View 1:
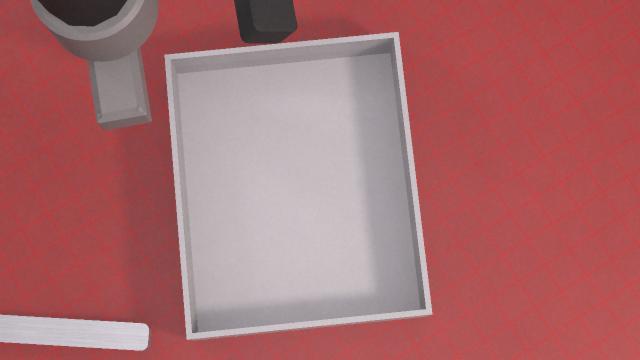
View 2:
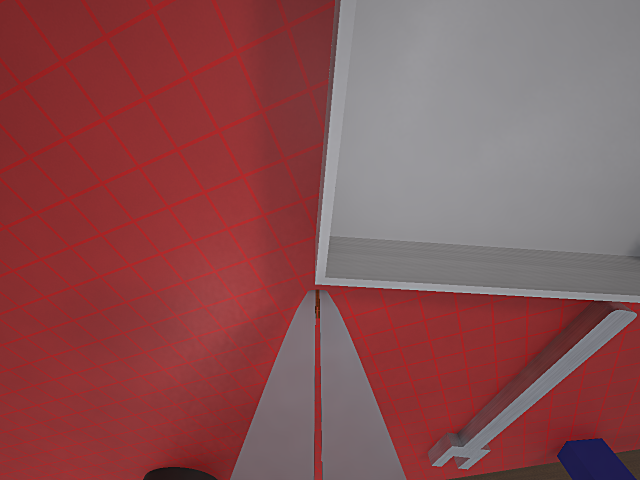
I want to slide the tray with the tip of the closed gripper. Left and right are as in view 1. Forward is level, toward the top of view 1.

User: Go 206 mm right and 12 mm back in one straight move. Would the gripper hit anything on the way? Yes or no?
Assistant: Yes
